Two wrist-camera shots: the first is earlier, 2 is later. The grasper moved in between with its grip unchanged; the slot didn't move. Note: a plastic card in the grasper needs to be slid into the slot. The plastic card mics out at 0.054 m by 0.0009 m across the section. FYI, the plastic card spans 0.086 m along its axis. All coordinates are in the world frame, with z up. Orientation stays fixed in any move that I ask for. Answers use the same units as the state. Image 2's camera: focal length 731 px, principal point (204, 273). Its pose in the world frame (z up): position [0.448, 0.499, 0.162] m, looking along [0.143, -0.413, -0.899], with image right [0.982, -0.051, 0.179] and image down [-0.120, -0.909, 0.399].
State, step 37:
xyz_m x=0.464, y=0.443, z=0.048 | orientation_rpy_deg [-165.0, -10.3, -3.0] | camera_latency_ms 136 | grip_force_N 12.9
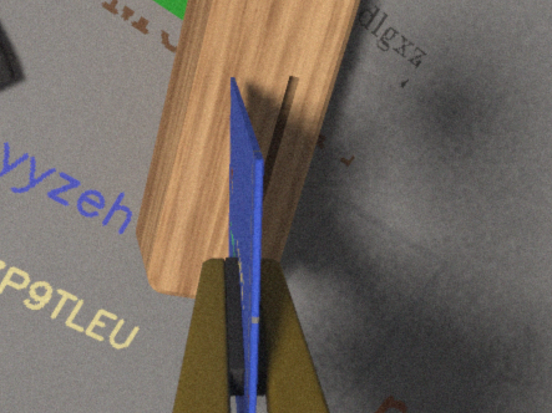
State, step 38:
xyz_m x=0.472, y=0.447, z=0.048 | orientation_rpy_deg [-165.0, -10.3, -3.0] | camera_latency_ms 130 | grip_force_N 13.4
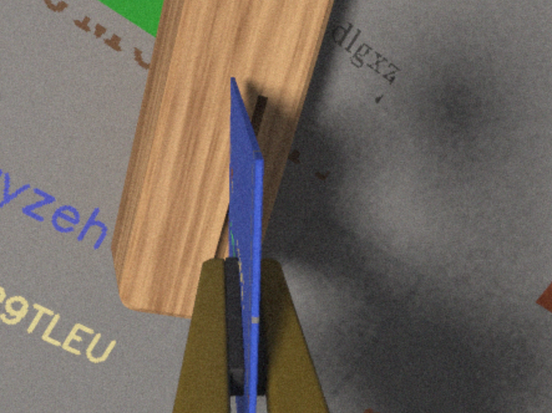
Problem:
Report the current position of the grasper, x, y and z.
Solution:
x=0.472, y=0.447, z=0.048
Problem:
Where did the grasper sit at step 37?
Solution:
x=0.464, y=0.443, z=0.048
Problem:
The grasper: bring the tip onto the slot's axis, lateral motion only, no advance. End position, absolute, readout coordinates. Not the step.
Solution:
x=0.476, y=0.440, z=0.048
